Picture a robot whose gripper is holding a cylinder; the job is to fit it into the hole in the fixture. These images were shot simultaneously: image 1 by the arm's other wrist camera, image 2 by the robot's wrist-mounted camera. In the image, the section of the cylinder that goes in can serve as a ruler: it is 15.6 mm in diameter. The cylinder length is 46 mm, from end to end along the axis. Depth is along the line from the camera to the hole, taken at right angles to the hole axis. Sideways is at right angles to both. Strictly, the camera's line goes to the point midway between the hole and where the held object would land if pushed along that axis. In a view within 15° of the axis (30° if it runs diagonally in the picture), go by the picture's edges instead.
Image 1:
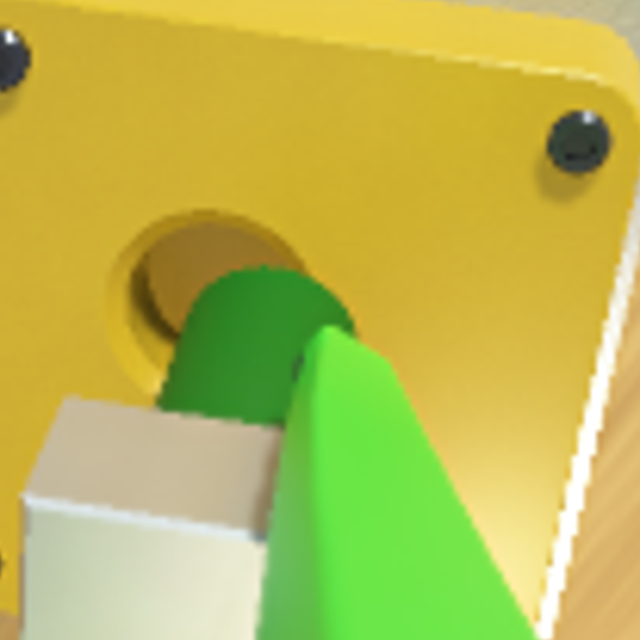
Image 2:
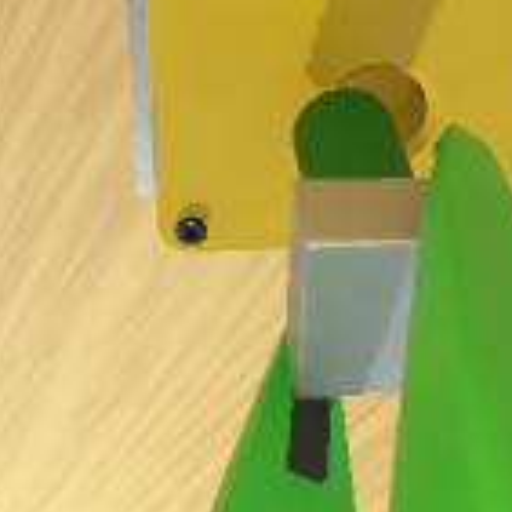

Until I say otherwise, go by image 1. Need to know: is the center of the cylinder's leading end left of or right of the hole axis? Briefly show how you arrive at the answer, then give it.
Leading end at (269, 345), hole at (210, 316)
Gap along the axis ≈ 4.1 mm
Pushed straight in, it lands at (276, 328)
Its miss has a component of 65.5 px right
Scale that way ≈ 11.09 px/mm
Offset = 65.5 / 11.09 = 5.9 mm
Final answer: right

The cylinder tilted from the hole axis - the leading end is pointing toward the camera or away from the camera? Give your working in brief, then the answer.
If it were straight, the cylinder would be seen about 23° from end-on
It's seen about 30° from end-on
Its tail end leans 30 - 23 = 7° away from the camera, so its leading end points toward the camera
Final answer: toward

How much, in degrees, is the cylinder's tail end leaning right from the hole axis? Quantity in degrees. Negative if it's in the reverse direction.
3

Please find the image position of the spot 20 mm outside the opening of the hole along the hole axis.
(168, 403)

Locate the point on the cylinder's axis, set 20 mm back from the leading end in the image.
(236, 465)

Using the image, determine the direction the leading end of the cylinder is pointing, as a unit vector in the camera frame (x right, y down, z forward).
[0.19, -0.59, 0.79]

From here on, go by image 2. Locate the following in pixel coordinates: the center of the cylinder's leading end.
(343, 134)

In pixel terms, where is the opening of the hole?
(378, 119)

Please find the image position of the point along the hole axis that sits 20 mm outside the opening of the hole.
(403, 200)

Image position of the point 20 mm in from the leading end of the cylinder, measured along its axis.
(364, 206)

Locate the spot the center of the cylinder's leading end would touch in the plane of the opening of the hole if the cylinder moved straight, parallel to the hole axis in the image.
(339, 119)
